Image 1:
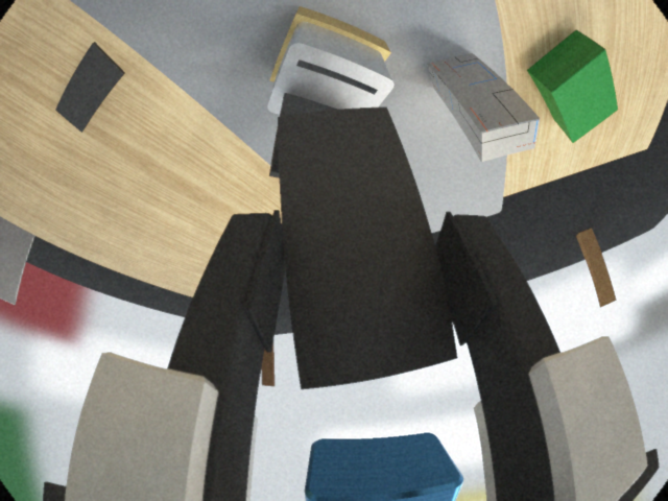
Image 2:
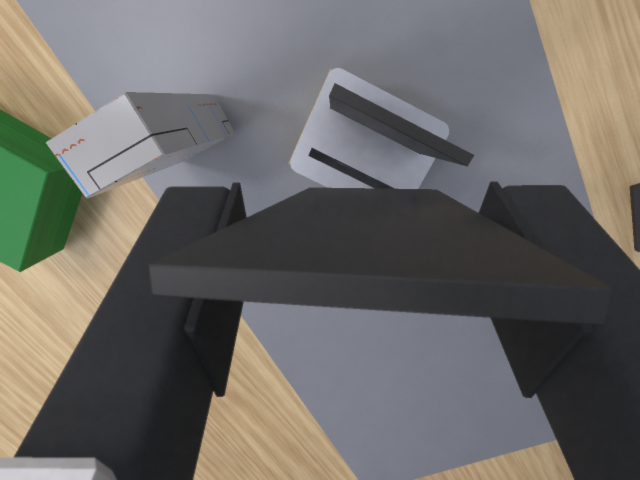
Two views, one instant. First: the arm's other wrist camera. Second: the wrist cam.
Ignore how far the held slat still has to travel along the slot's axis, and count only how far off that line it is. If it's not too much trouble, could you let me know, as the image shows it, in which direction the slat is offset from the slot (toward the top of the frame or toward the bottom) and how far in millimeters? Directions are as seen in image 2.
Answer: Toward the bottom of the frame, 3 mm
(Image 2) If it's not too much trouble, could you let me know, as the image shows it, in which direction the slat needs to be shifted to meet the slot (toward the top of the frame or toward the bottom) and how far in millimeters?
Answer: Toward the top of the frame, 3 mm
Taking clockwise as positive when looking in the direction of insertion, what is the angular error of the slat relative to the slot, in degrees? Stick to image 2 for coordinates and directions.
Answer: -26°
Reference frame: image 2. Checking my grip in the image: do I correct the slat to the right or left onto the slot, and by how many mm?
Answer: Left, 3 mm
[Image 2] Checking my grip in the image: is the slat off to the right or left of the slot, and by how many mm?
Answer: Right, 3 mm
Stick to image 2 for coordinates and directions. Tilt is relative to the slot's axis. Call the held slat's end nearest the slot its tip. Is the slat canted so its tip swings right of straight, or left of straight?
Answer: Right
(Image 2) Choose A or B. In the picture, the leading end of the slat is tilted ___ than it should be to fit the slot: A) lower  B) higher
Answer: A
